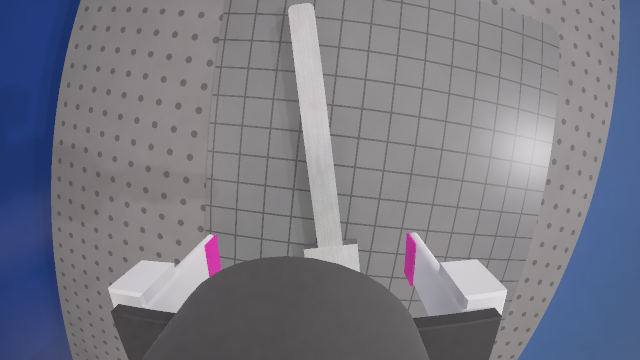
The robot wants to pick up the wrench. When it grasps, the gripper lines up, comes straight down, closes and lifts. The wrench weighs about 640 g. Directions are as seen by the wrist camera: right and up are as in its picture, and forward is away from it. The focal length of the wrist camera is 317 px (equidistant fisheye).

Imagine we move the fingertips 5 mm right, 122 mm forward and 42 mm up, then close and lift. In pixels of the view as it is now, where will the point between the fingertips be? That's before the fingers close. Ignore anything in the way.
(320, 173)

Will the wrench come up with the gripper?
Yes

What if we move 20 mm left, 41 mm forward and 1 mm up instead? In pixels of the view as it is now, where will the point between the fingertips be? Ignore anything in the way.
(279, 238)

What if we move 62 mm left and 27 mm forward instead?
(206, 241)
